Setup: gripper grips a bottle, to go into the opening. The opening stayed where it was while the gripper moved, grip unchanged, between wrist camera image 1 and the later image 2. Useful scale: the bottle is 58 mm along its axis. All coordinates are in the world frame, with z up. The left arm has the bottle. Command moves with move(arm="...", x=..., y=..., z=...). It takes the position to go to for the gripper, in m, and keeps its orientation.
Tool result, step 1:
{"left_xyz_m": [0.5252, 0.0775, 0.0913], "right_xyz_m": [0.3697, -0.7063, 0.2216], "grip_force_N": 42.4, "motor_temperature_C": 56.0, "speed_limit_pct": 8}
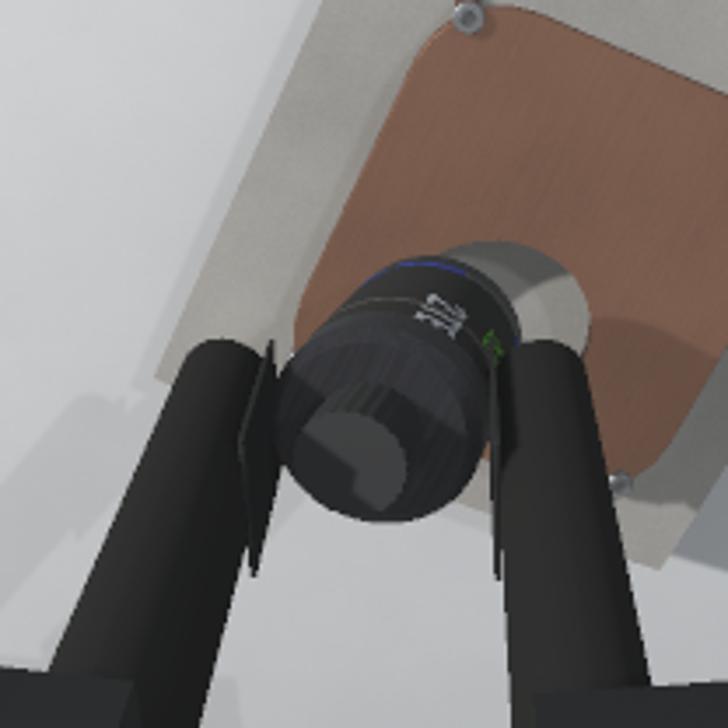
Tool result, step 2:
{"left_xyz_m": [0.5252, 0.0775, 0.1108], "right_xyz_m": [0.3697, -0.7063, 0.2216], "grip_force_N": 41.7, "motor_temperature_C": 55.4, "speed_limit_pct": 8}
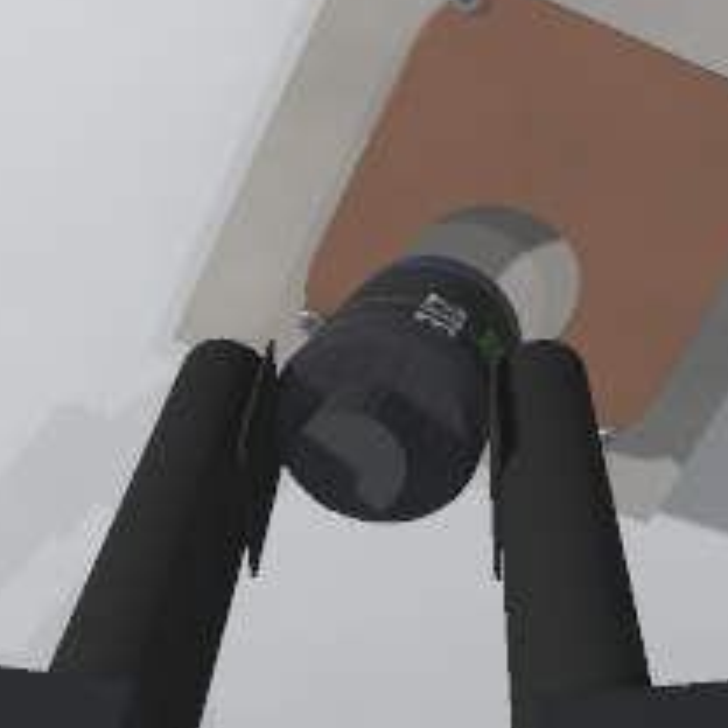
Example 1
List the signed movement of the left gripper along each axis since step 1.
[0.0000, 0.0000, 0.0195]

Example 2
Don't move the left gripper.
move(arm="left", x=0.5252, y=0.0775, z=0.1108)

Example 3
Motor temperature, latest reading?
55.4 C
